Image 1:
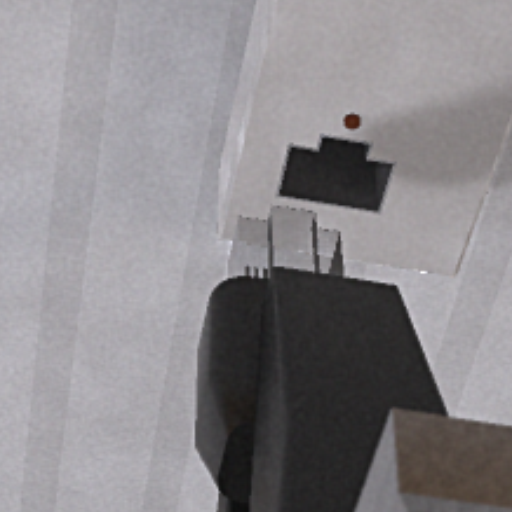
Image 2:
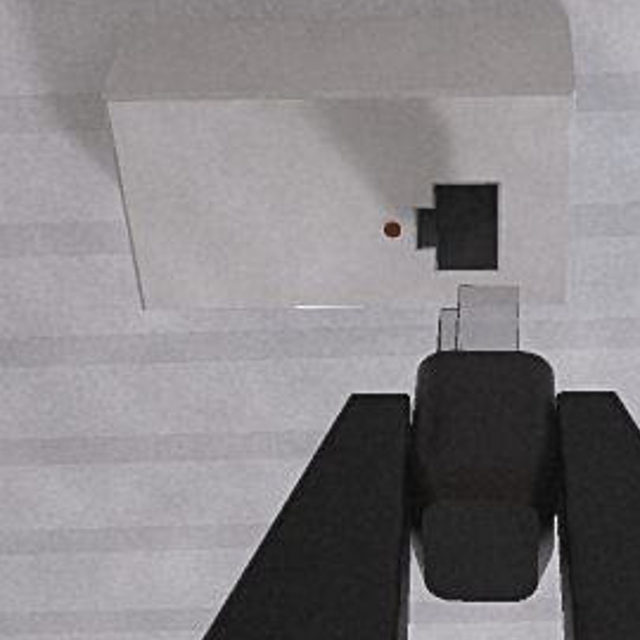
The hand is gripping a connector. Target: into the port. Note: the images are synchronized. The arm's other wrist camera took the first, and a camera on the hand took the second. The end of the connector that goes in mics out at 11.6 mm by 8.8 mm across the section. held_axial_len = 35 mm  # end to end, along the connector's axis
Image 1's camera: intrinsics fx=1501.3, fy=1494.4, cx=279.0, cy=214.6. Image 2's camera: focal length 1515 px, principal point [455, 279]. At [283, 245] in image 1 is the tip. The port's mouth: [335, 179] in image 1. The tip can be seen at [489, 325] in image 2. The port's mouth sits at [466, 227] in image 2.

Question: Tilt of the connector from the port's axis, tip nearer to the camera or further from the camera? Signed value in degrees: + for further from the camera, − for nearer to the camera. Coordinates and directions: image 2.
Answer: 1
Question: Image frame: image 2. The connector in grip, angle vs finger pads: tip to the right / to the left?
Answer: right
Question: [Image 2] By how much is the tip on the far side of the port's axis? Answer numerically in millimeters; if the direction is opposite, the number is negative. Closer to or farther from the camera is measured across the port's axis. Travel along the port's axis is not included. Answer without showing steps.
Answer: 6
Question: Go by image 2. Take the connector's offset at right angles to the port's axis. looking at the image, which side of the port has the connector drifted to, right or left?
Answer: right
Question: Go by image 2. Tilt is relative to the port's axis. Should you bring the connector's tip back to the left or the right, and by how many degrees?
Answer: The left, 2°
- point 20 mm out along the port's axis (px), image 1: [339, 289]
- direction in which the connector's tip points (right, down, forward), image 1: [-0.03, -0.59, 0.81]
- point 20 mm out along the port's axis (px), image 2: [466, 338]
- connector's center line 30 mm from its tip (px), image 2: [482, 515]
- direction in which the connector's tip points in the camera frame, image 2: [0.04, -0.59, 0.80]
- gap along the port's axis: 11 mm
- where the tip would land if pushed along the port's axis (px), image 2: [488, 266]
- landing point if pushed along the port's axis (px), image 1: [284, 188]
